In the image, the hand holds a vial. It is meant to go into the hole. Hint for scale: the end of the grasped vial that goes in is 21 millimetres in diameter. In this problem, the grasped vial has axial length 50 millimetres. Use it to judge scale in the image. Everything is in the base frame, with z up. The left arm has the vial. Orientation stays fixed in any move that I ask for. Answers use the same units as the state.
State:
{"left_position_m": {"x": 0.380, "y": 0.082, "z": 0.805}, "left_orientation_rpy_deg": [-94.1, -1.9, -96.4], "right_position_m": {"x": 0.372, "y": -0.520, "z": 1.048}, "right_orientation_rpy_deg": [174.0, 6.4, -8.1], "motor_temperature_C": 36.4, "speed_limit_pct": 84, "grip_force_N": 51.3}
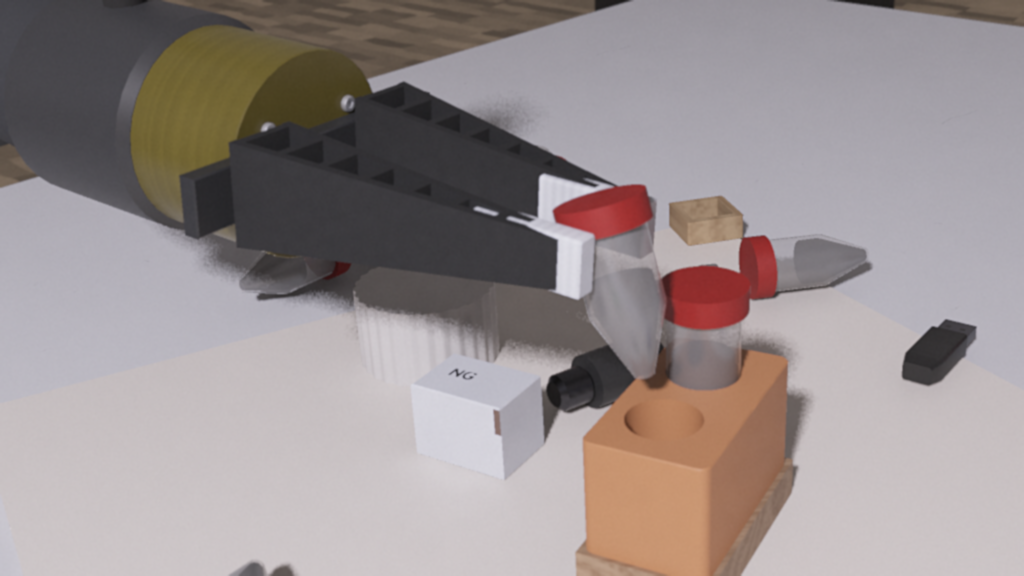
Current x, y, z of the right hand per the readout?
{"x": 0.372, "y": -0.520, "z": 1.048}
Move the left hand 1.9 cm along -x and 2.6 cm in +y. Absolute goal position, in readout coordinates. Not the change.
{"x": 0.361, "y": 0.108, "z": 0.805}
